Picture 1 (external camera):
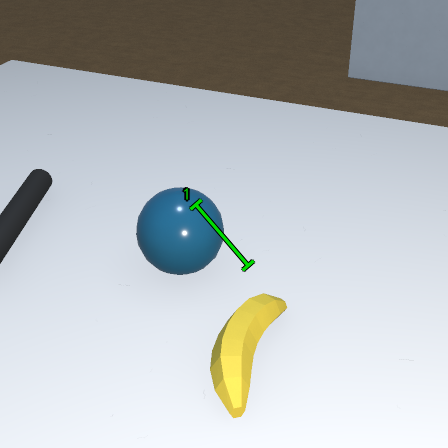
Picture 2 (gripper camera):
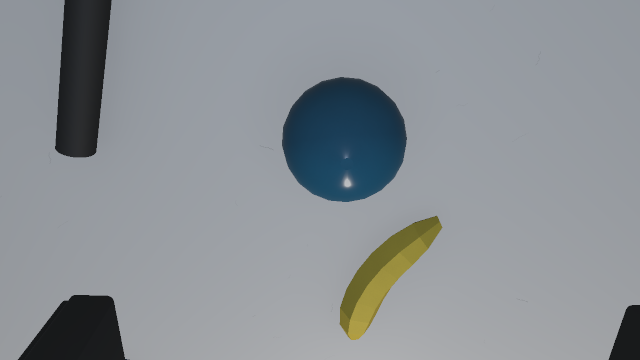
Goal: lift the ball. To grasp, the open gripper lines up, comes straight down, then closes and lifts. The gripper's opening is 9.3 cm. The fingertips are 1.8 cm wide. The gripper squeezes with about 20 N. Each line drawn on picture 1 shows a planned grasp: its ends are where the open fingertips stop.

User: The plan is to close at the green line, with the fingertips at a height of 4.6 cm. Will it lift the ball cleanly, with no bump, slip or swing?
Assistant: No
